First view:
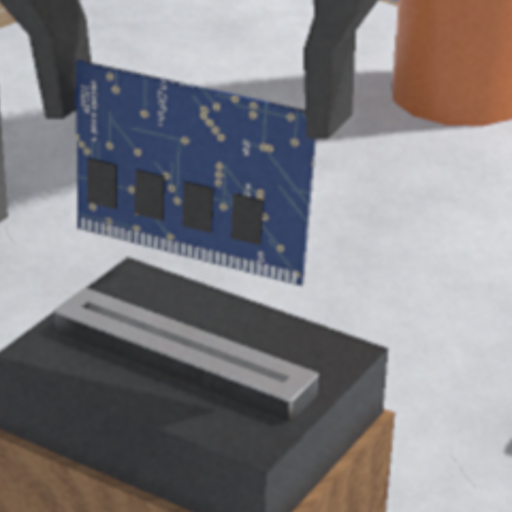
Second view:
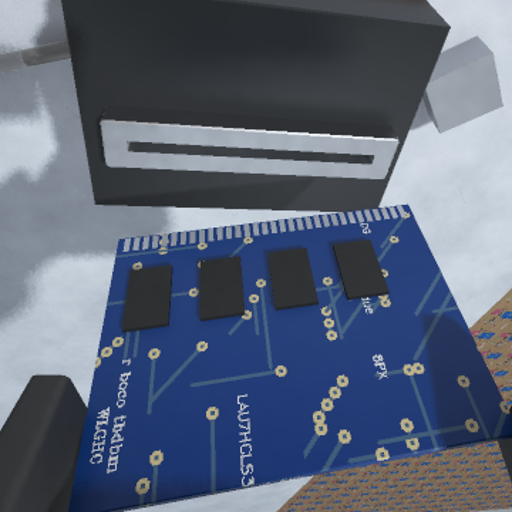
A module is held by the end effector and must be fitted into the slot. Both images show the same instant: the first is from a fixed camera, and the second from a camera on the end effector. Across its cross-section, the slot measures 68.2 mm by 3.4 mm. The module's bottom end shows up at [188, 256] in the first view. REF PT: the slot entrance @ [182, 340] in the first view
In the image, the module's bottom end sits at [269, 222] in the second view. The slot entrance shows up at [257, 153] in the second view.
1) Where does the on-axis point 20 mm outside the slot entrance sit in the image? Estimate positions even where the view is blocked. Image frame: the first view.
[181, 280]
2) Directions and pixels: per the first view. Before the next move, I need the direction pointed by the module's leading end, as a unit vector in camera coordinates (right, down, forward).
[-0.06, 0.84, 0.54]
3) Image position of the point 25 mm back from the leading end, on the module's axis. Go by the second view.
[283, 320]
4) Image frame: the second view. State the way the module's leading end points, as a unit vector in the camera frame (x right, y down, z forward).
[-0.16, -0.64, 0.75]
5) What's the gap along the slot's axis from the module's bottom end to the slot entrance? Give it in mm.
27 mm
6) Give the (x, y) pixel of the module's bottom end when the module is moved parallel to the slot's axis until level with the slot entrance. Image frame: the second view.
[261, 149]
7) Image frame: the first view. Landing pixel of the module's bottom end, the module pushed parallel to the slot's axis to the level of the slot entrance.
[188, 339]
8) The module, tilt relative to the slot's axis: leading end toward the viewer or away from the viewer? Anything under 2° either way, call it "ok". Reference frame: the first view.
ok
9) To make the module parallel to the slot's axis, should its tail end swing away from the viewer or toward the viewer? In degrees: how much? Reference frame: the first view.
0°
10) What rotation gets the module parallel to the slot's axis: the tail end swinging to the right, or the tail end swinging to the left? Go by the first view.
Left
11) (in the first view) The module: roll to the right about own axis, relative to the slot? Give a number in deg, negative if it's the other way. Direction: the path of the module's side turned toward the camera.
10
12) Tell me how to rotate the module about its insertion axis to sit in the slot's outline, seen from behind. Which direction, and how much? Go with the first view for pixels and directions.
Clockwise, 10 degrees
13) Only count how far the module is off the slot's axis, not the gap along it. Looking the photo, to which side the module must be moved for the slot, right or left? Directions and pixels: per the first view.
Left
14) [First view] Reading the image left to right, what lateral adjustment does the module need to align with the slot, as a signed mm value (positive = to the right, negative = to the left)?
-2 mm
